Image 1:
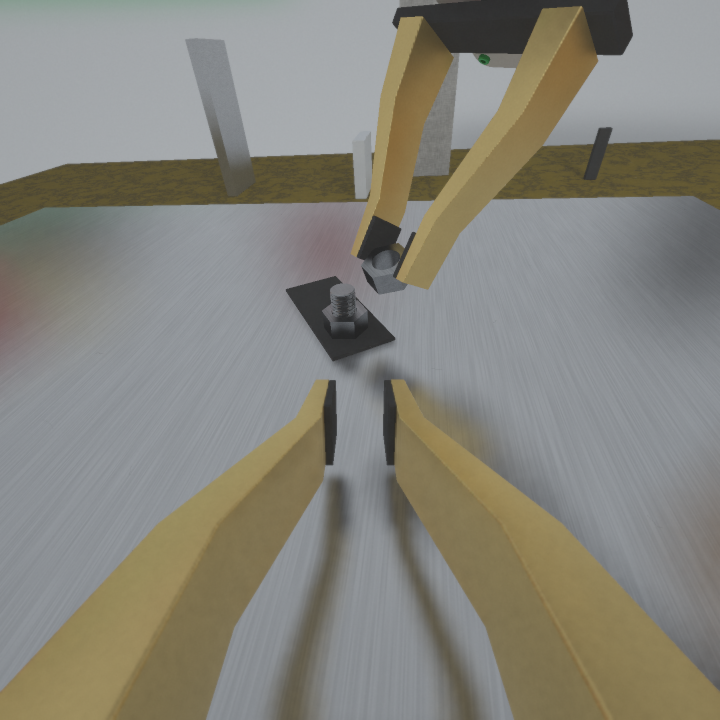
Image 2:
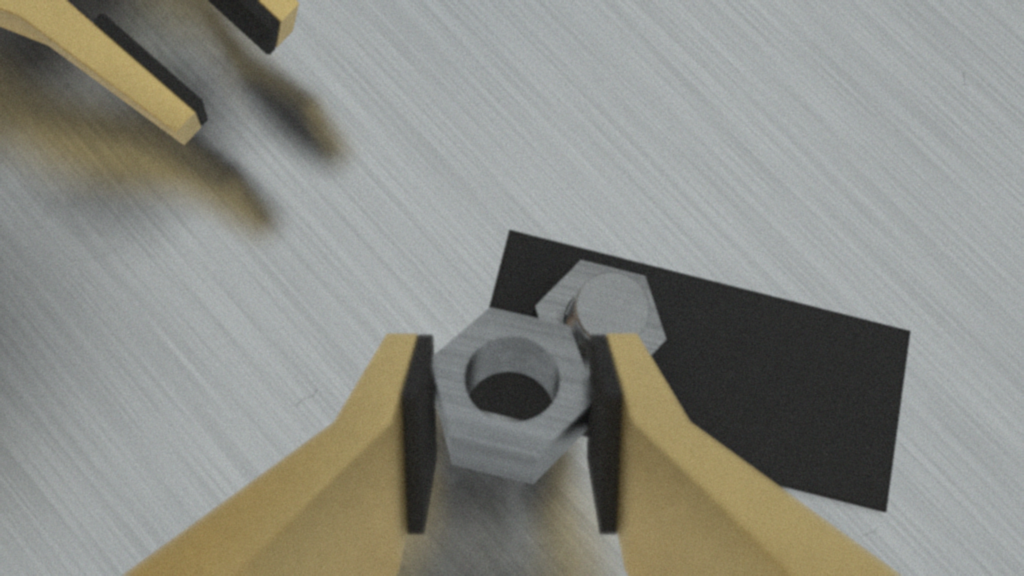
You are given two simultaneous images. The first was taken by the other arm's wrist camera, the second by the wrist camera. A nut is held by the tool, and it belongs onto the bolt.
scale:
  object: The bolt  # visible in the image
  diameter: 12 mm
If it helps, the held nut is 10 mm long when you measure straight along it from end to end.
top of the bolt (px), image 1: [342, 289]
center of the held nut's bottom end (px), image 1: [391, 277]
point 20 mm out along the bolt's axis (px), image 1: [338, 247]
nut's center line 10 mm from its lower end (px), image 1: [385, 260]
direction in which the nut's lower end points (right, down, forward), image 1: [0.30, 0.57, 0.76]
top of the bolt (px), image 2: [612, 307]
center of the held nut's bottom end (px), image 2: [509, 411]
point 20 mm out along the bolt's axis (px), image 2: [638, 274]
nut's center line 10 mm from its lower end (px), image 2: [512, 378]
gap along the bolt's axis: 5.5 mm
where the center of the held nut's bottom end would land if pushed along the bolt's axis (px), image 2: [507, 414]
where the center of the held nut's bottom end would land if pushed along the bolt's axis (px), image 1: [391, 288]
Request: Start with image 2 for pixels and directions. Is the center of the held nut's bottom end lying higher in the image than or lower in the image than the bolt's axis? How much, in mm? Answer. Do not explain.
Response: 16.1 mm lower
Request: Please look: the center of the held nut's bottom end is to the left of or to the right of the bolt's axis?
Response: left
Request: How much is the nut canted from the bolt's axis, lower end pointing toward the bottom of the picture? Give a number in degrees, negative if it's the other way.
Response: +19
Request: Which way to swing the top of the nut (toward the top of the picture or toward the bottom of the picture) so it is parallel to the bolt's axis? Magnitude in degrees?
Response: 19 degrees down
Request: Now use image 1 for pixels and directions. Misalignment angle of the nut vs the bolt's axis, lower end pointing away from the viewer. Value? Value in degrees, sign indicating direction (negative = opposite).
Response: +13
